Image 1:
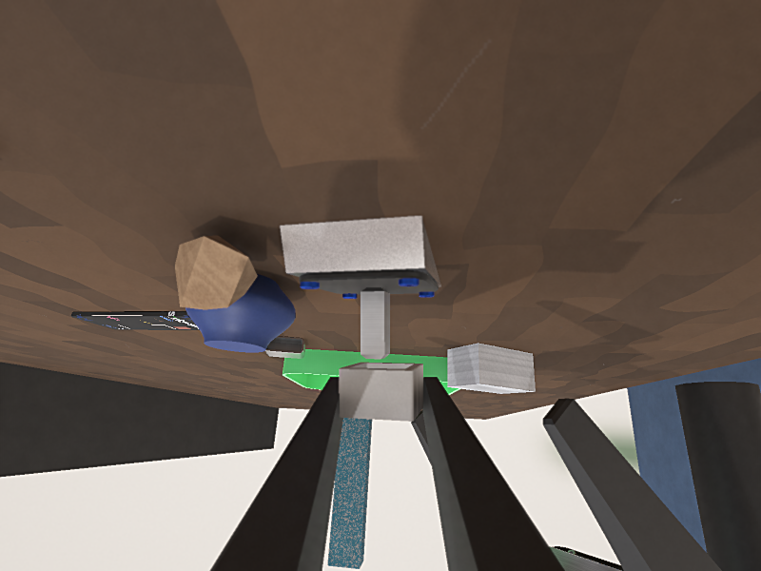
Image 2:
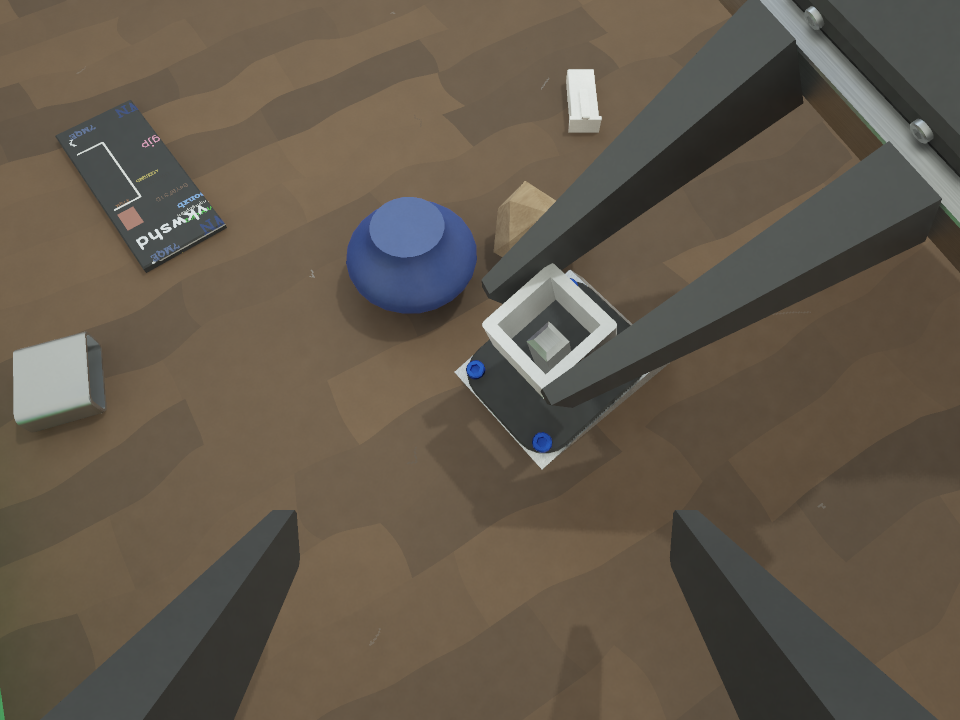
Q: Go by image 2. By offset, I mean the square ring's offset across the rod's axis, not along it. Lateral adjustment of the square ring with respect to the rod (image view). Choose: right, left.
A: Left
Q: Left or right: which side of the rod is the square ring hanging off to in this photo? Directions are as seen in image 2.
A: right
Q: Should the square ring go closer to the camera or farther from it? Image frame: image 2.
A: Farther
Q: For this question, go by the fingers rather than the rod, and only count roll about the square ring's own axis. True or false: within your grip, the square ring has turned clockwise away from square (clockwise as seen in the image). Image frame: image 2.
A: False
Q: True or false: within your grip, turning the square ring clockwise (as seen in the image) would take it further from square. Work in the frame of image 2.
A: False
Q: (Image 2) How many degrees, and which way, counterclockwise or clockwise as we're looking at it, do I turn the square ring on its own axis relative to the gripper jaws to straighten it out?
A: 14 degrees clockwise
